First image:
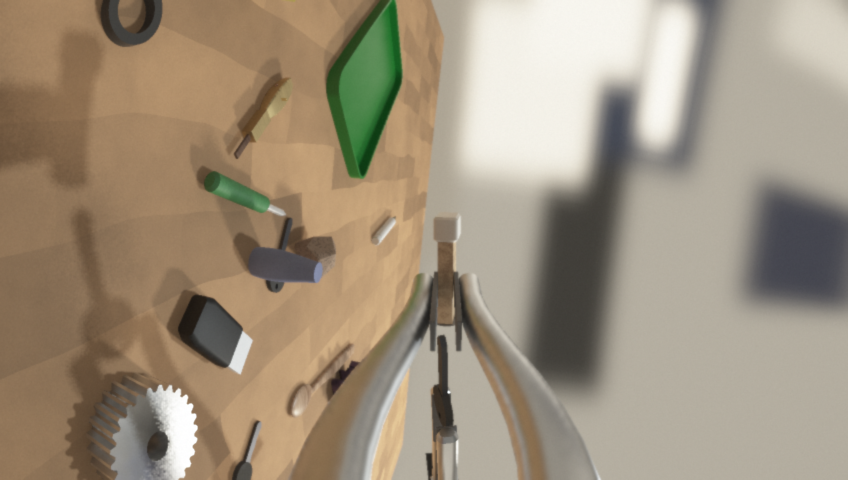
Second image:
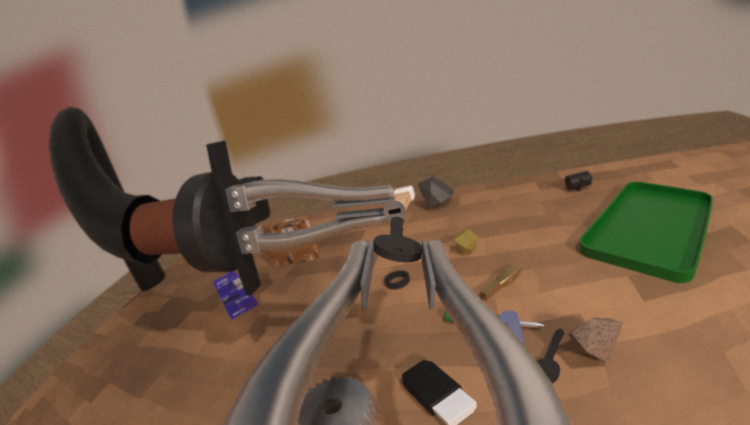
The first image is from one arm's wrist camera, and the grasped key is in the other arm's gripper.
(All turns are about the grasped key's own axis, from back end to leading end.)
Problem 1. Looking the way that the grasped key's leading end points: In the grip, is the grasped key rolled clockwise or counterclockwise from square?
clockwise
